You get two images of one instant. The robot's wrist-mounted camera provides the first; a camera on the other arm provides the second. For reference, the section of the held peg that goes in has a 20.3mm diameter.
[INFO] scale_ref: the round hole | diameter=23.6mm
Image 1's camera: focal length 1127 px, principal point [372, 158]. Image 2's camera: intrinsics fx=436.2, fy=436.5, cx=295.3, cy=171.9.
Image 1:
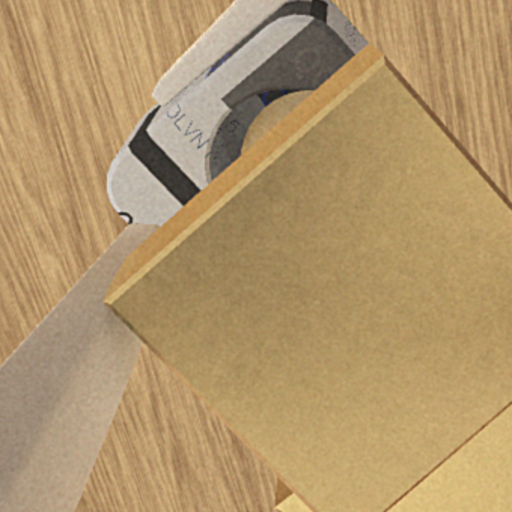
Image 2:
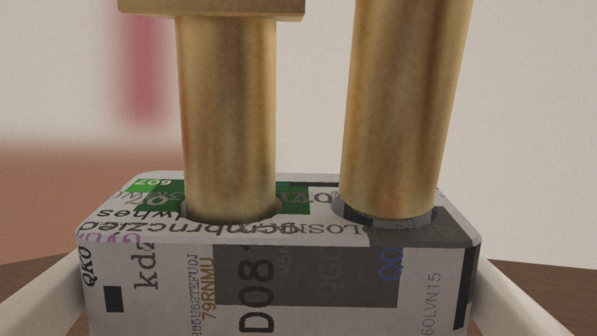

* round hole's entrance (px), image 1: [287, 166]
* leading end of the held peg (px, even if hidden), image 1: [310, 156]
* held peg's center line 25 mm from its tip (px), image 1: [323, 193]
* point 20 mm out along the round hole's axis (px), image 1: [280, 211]
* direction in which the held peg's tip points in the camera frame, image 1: [-0.12, -0.19, 0.97]
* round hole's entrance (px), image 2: [382, 205]
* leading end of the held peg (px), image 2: [384, 202]
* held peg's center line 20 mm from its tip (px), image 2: [396, 114]
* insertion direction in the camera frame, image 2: [-0.02, 0.95, 0.30]
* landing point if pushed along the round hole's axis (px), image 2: [383, 212]
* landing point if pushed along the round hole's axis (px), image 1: [310, 151]

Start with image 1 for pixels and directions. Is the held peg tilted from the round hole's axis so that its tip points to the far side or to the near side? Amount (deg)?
7° to the far side

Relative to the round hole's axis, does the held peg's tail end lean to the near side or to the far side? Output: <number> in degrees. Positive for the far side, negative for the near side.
-7

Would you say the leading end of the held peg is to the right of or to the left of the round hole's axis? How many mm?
3.2 mm right

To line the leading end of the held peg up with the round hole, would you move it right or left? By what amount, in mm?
3.2 mm left

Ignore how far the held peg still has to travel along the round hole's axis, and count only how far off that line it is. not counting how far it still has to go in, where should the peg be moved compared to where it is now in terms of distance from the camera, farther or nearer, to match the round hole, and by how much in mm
farther, 2.7 mm

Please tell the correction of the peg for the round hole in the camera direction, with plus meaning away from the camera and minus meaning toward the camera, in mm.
+2.7 mm

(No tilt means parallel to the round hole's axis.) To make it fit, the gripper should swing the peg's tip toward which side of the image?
Right

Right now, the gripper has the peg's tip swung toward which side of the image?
Left
